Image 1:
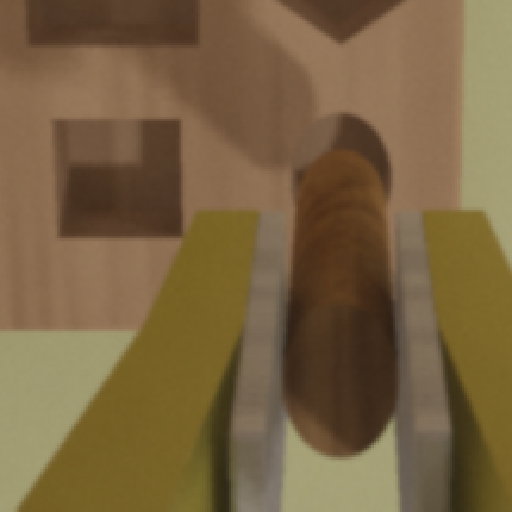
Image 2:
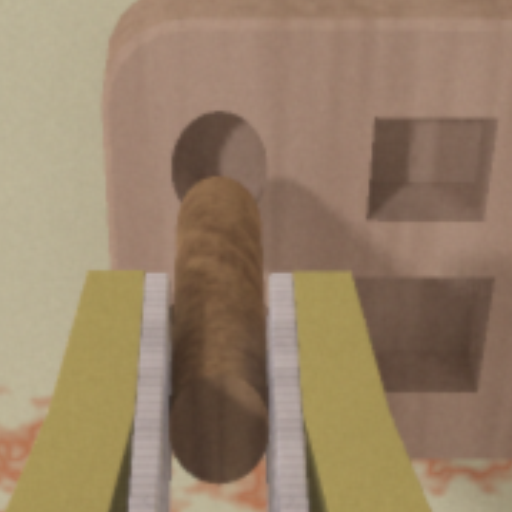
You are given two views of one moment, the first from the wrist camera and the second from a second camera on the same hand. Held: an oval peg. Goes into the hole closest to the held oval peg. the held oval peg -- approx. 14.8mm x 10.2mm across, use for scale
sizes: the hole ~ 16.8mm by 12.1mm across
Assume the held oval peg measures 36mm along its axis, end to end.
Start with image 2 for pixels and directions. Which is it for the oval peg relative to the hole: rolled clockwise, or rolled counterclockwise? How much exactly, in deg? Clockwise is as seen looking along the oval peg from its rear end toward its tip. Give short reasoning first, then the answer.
Across its tip, its midline runs from (176, 229) to (261, 229)
Matched to the hole, that would run from (176, 229) to (261, 229)
So it's rolled about 0°
Answer: 0°
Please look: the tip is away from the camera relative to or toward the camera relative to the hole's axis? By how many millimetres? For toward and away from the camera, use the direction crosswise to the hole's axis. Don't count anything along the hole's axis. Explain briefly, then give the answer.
Image 2: tip at (219, 229), hole at (219, 170)
Image 1: tip at (340, 212), hole at (340, 179)
Let g be the gap along the axis, d the offset away from image 2's camera, and s the offset to the right in image 2
s ≈ 0.0 mm
In image 2 it looks 7.0 mm out along the axis: 0.52 g + 0.85 d = 7.0
In image 1 it looks 3.6 mm out along the axis: 0.38 g - 0.93 d = 3.6
Solving: g = 11.9 mm, d = 1.0 mm
Answer: 1.0 mm away
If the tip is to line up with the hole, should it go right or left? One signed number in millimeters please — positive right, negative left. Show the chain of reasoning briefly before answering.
Tip at (219, 229), hole at (219, 170)
Gap along the axis ≈ 11.9 mm
Pushed straight in, it lands at (219, 176)
Its miss has a component of 0.1 px left
Scale that way ≈ 7.97 px/mm
Offset = 0.1 / 7.97 = 0.0 mm
Answer: 0.0
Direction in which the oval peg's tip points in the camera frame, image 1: [0.00, -0.22, 0.98]
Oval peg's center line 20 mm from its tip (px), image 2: (219, 330)
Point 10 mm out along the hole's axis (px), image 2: (219, 213)
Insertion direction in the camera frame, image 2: [0.00, -0.62, 0.78]
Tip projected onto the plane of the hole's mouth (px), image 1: (340, 171)
